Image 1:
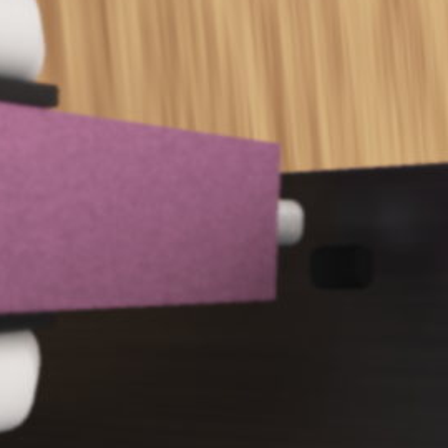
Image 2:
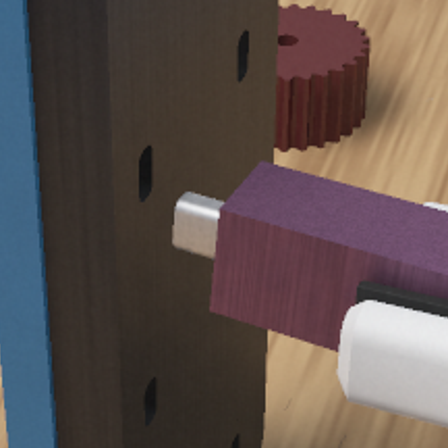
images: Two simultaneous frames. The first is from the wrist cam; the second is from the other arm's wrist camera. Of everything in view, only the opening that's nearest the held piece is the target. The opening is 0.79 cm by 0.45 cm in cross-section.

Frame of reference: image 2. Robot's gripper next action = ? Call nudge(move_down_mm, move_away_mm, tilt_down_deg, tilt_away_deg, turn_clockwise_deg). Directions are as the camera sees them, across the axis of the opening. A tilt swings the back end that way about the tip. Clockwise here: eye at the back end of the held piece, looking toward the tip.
nudge(-5.0, 2.2, -4, 0, -3)
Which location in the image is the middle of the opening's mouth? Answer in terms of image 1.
(340, 267)
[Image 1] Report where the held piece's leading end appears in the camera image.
(273, 222)
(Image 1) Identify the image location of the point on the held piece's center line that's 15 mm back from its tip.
(150, 217)
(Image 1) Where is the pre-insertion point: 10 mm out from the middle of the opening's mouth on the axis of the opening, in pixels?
(277, 271)
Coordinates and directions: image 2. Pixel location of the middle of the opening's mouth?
(145, 173)
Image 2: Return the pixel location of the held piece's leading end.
(180, 219)
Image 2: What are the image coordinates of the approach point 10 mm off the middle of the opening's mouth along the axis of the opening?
(214, 188)
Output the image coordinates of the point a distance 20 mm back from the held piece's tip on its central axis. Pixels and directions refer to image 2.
(323, 261)
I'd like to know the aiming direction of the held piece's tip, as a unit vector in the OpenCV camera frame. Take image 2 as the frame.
[-0.86, -0.29, 0.42]
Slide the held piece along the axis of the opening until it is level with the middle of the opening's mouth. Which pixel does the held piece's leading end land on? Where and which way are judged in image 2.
(132, 208)
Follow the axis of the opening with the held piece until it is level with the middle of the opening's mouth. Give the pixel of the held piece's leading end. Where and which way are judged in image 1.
(317, 222)
